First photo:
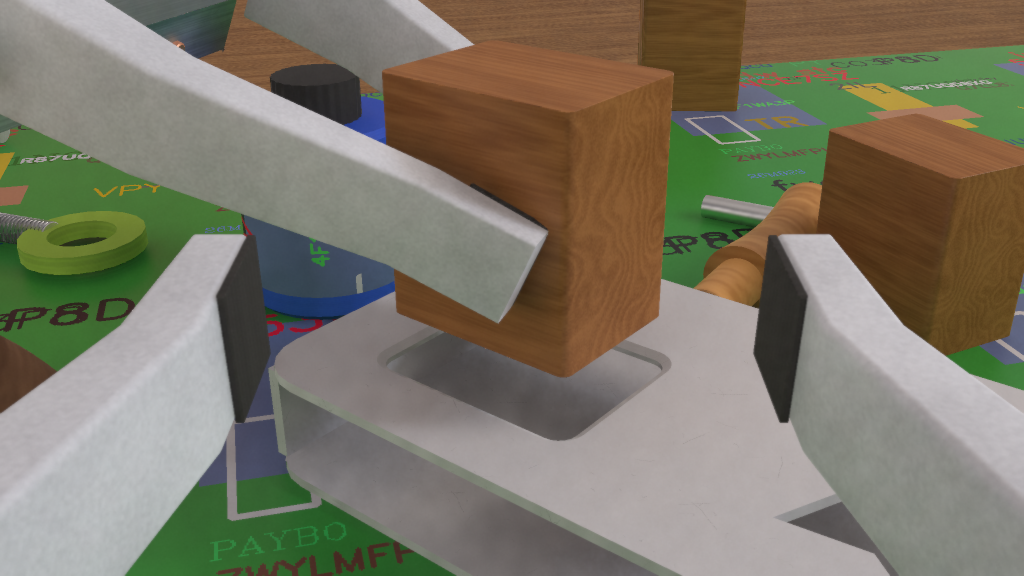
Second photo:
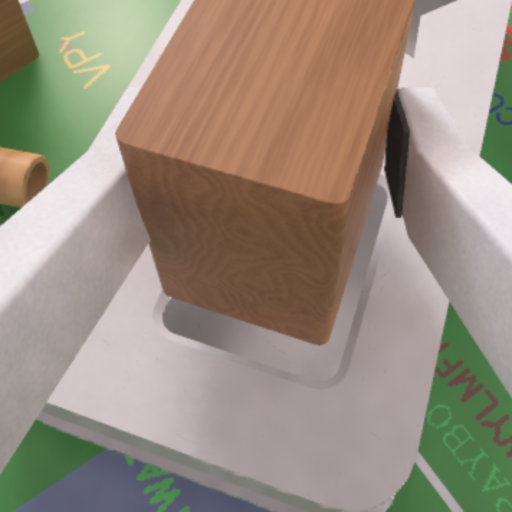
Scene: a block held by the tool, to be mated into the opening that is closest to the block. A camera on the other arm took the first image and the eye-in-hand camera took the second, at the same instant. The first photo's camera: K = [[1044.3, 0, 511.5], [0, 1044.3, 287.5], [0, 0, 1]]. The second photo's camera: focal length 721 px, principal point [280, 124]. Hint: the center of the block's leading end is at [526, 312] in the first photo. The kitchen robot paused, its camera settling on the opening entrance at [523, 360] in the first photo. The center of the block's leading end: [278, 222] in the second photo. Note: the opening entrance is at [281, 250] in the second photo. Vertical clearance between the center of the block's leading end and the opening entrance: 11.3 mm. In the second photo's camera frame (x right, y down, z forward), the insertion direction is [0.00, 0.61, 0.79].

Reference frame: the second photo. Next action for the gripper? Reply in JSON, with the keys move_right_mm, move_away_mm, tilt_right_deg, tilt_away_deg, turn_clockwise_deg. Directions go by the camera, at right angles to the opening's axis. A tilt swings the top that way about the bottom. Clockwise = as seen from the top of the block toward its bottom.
{"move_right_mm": 0.5, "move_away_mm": -0.6, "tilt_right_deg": 0, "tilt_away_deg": 0, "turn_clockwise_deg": 0}

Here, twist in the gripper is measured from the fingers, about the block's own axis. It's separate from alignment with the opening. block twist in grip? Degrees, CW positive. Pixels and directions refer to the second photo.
+19°
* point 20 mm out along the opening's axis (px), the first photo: [523, 276]
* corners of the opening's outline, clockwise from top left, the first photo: [377, 359], [492, 297], [670, 360], [563, 440]
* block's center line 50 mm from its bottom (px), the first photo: [526, 79]
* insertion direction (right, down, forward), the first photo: [0.01, 0.90, 0.44]
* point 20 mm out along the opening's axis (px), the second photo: [281, 203]
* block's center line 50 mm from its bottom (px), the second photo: [278, 62]
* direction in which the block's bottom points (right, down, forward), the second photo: [0.00, 0.61, 0.79]
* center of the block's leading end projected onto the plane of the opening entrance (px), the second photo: [279, 247]
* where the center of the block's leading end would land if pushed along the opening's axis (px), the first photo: [526, 359]
